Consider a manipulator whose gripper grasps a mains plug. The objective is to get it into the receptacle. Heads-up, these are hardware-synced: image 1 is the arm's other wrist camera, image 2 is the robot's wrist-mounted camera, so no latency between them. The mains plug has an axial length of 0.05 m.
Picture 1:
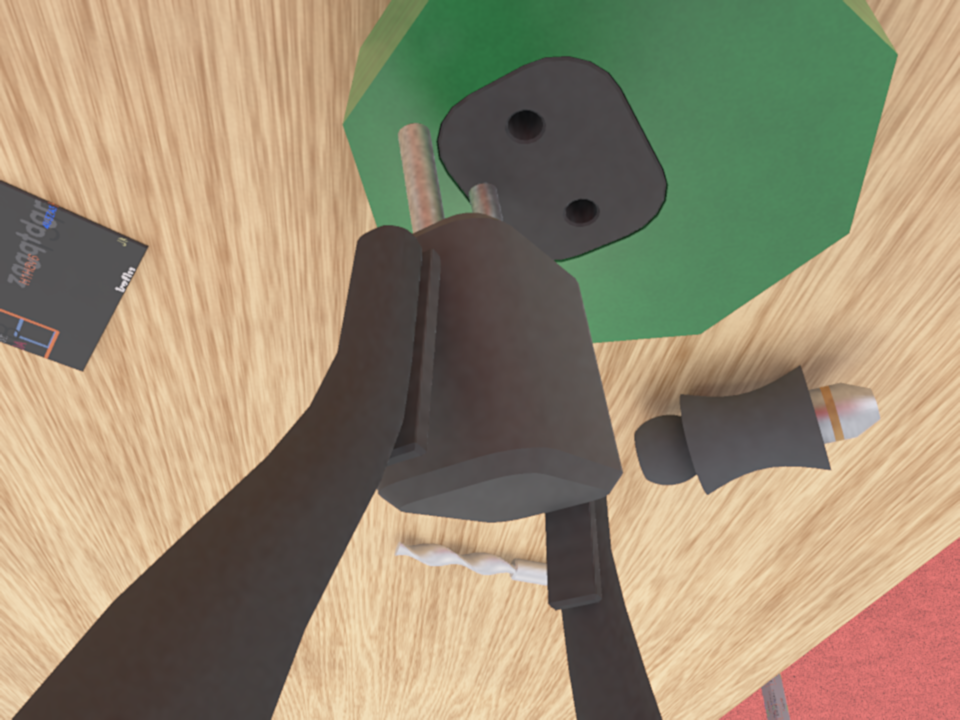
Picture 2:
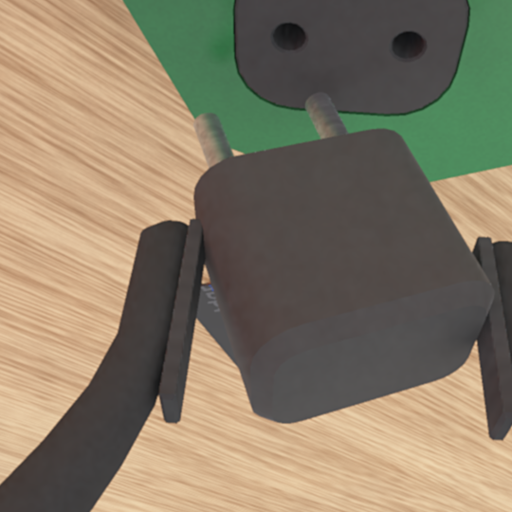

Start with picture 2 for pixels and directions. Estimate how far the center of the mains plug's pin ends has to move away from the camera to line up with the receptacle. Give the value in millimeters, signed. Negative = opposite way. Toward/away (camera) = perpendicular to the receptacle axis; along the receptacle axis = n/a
-10.4
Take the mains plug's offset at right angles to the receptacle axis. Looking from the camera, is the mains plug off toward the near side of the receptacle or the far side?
Far side
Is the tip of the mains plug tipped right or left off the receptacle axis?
Left
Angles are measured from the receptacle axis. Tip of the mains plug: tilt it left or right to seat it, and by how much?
Right by 21°
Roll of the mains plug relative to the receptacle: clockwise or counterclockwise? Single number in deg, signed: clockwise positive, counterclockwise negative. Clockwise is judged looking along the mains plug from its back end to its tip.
0
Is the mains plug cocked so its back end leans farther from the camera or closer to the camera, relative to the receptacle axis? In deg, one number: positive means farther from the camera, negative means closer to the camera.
0
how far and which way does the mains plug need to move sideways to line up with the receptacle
13.4 mm right
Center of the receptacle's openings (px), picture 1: (554, 172)
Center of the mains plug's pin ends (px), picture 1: (450, 161)
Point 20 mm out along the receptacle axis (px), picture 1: (560, 261)
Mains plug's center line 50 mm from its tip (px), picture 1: (511, 499)
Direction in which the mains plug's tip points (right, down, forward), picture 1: [-0.16, -0.92, 0.36]
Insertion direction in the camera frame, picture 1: [0.02, -0.77, 0.64]
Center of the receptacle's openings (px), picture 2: (348, 42)
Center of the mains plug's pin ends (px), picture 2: (262, 110)
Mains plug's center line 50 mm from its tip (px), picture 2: (378, 365)
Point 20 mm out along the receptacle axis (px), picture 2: (349, 126)
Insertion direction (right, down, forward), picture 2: [0.02, -0.77, 0.64]
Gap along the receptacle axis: 5.7 mm
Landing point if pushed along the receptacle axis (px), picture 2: (264, 88)
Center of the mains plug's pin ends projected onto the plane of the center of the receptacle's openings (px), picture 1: (451, 138)
